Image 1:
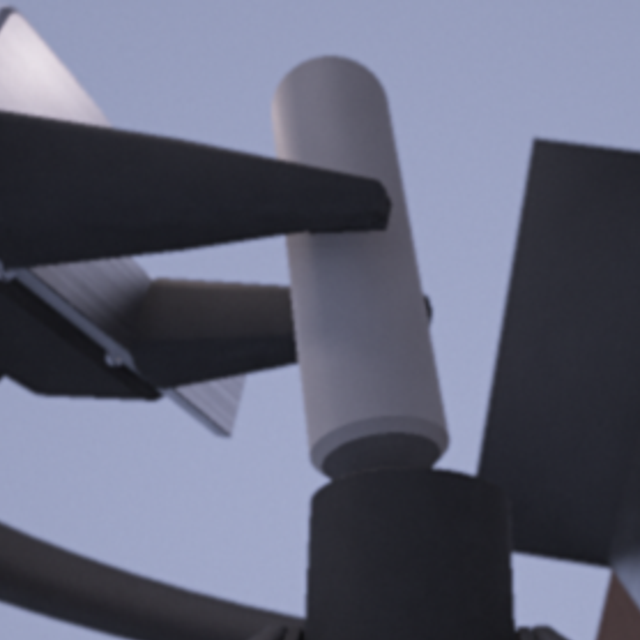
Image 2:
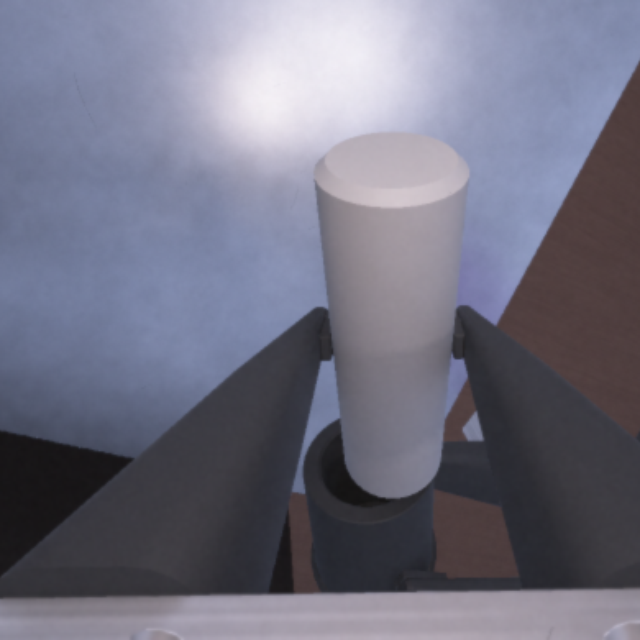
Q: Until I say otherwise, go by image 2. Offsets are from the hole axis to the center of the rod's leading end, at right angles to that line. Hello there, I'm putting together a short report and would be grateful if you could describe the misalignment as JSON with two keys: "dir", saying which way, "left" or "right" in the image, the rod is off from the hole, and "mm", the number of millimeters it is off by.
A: {"dir": "right", "mm": 6.7}
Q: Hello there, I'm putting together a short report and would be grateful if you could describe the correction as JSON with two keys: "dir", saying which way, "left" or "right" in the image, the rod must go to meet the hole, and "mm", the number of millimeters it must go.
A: {"dir": "left", "mm": 6.7}
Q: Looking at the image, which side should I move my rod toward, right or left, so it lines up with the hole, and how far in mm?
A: Left, 6.7 mm
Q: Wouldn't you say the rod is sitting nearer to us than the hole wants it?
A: Yes
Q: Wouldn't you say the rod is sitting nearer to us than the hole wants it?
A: Yes
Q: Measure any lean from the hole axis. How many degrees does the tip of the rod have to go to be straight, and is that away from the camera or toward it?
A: 8°, toward the camera
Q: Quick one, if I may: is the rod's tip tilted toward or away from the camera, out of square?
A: Away
